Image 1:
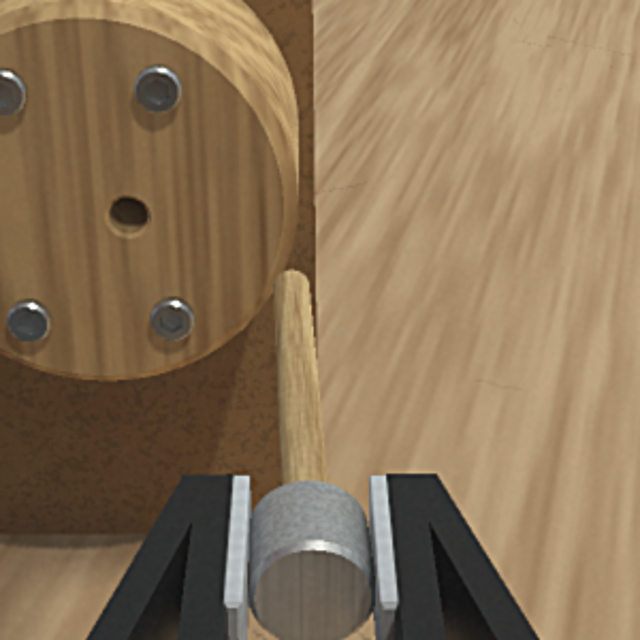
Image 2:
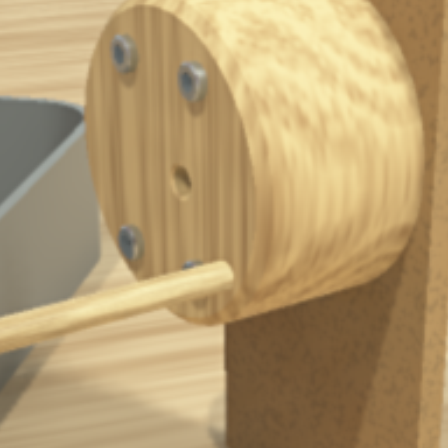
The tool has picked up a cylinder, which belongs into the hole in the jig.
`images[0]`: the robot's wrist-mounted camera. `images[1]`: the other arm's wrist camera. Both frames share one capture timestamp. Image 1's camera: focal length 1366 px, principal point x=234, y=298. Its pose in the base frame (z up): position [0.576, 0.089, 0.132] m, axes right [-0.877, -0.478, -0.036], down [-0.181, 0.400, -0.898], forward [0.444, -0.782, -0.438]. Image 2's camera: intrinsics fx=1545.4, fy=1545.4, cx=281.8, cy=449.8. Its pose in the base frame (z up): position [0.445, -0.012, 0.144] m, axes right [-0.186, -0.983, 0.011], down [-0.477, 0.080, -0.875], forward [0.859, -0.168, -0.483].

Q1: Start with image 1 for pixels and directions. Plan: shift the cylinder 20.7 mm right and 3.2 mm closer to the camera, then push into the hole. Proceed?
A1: Not yet. That move goes the wrong way. Move the cylinder 20.7 mm left and 3.2 mm closer to the camera. Then slide it straight in.
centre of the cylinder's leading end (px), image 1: x=291, y=285
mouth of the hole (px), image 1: x=127, y=217
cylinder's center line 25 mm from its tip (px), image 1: x=298, y=385
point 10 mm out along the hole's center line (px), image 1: x=118, y=250
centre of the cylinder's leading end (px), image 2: x=225, y=275
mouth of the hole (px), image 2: x=180, y=182
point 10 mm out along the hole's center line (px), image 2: x=122, y=195
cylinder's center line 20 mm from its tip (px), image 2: x=104, y=307
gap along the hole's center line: 5.7 mm
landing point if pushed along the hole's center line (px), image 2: x=258, y=266
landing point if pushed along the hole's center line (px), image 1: x=291, y=265
